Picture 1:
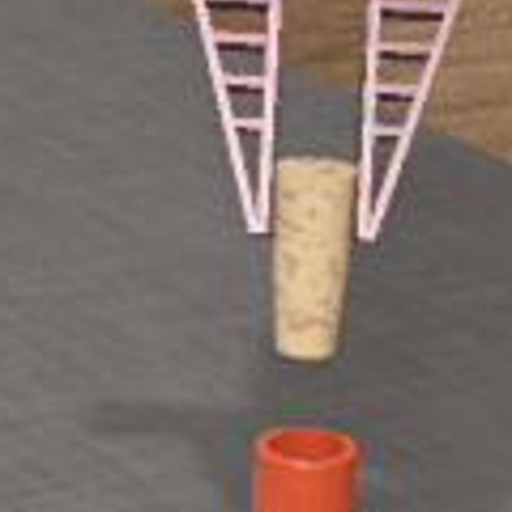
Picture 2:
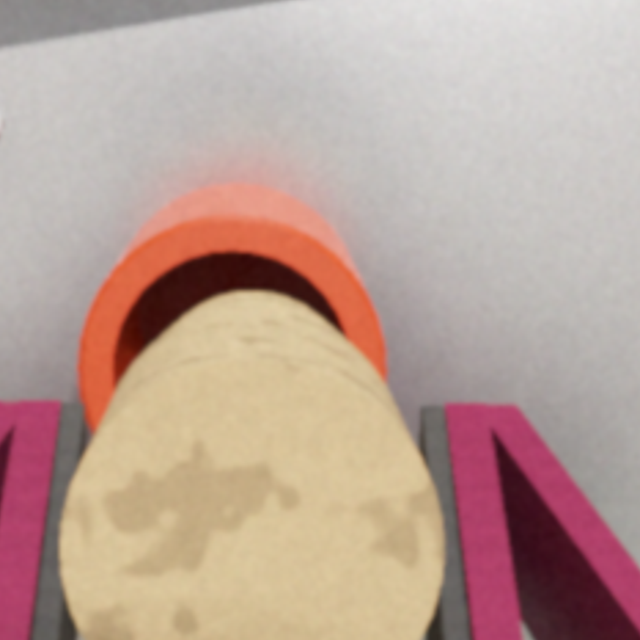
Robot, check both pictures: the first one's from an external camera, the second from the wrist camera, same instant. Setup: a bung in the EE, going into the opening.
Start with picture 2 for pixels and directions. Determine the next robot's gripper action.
Tilt the bung's tail end 2 degrees toward the top of the picture, pivoting on its tip. Move the bung 1.4 mm left and 1.3 mm toward the bottom of the picture. Then push it straight in.
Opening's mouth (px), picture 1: (306, 445)
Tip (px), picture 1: (305, 348)
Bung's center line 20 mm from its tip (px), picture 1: (310, 255)
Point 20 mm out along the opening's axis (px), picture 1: (311, 356)
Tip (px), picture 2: (251, 395)
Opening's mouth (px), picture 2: (231, 370)
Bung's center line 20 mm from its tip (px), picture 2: (251, 463)
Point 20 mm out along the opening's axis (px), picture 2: (228, 412)
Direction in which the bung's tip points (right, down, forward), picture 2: [0.00, -0.13, 0.99]
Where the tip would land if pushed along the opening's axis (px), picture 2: (252, 350)
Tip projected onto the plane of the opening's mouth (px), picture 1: (299, 447)

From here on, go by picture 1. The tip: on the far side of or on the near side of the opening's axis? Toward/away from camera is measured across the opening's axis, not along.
Near side

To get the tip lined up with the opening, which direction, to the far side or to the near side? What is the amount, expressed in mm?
1.4 mm to the far side

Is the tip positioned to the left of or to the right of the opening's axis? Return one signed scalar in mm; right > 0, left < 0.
-1.3

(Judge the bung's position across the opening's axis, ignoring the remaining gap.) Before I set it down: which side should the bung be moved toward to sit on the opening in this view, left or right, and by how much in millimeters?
Right, 1.3 millimeters

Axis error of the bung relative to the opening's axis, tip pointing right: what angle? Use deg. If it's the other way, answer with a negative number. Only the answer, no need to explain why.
0
